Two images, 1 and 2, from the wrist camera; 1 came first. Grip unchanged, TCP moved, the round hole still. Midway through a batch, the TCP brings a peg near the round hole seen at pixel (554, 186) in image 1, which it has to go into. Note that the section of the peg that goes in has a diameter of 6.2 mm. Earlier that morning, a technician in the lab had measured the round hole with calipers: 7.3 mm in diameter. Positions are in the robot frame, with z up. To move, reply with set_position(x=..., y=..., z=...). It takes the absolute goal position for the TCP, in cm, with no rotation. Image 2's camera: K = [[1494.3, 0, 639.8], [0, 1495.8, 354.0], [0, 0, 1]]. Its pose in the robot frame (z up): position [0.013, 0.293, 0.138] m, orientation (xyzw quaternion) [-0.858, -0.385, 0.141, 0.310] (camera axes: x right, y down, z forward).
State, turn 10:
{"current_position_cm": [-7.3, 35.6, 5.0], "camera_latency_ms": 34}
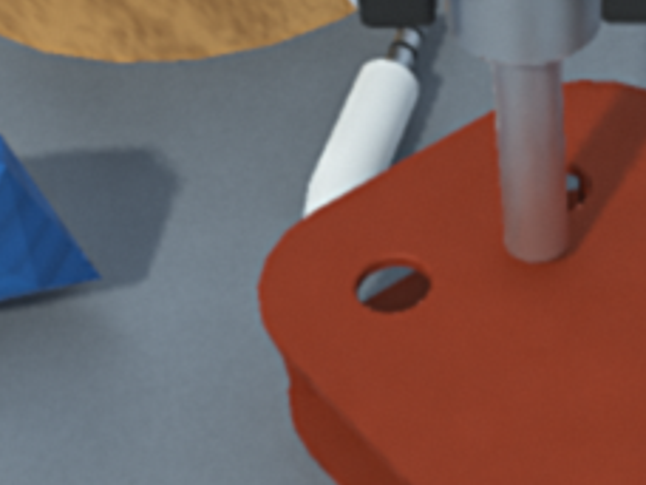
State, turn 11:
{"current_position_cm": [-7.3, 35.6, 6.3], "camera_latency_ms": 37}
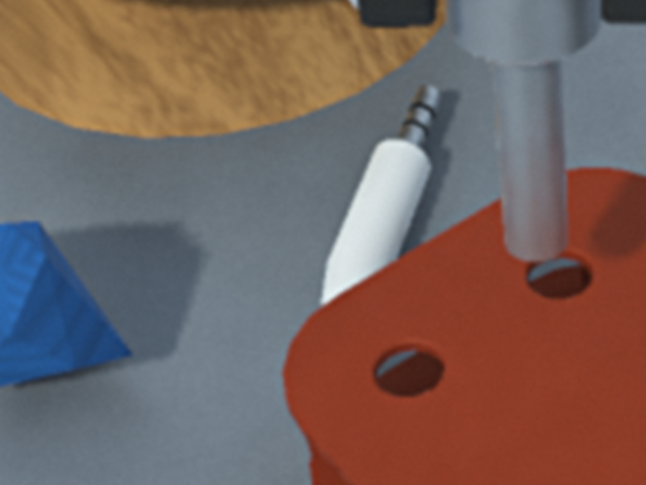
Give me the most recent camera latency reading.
37 ms

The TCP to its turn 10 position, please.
set_position(x=-7.3, y=35.6, z=5.0)
